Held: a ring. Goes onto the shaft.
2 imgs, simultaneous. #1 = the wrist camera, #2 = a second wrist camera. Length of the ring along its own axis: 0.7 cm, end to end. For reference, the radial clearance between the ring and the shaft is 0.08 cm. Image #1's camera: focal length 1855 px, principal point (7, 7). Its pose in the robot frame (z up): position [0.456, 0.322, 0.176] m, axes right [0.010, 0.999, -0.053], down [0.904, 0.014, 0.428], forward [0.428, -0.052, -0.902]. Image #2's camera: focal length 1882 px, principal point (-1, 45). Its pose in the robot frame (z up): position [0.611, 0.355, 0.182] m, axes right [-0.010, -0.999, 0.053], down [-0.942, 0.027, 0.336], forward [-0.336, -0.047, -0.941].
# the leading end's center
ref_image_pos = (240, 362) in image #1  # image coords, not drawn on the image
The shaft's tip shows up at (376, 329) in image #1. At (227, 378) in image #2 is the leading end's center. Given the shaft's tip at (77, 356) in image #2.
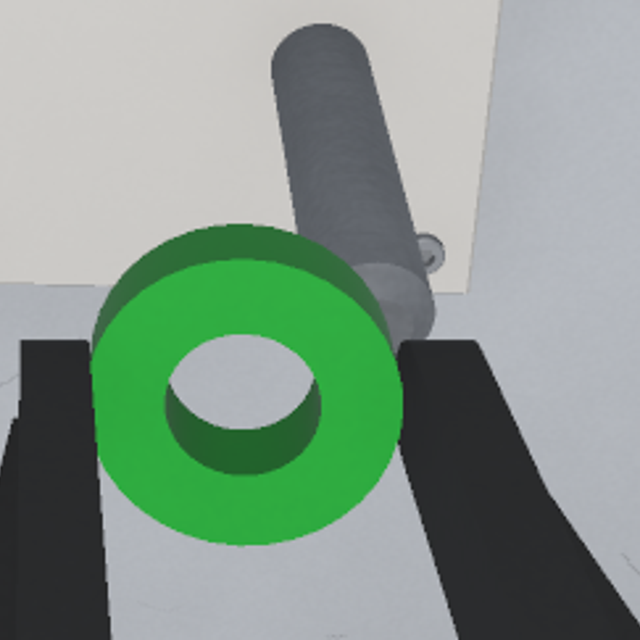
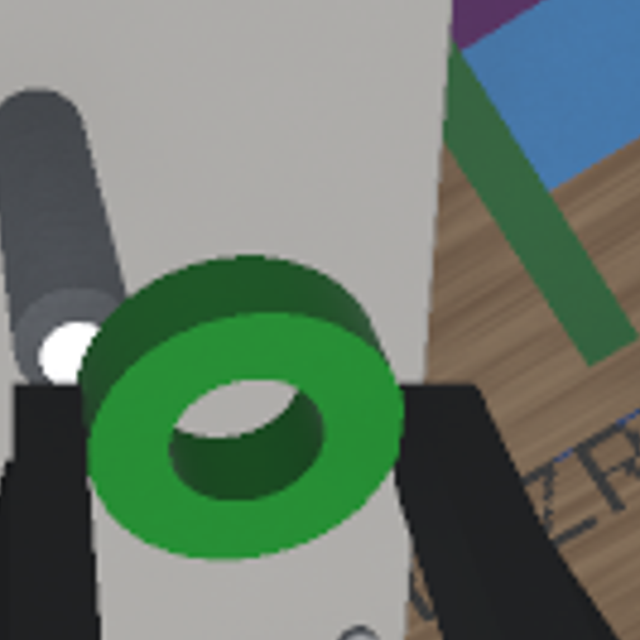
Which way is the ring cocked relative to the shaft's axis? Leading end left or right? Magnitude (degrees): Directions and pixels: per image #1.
Right, 1 degree
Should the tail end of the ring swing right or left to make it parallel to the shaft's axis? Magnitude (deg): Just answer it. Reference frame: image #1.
Right, 1 degree
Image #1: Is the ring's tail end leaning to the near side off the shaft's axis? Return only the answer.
Yes
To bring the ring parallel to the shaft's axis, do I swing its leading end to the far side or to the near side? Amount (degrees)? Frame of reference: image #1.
Near side, 10 degrees
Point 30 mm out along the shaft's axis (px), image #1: (436, 608)
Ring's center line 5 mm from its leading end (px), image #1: (242, 393)
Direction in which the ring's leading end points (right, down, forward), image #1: [0.10, -0.27, 0.96]
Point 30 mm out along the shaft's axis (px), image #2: (122, 597)
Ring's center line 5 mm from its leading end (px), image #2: (241, 423)
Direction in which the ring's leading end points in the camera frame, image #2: [-0.10, -0.49, 0.87]
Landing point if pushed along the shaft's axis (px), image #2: (217, 349)
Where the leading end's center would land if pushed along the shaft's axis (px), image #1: (237, 328)
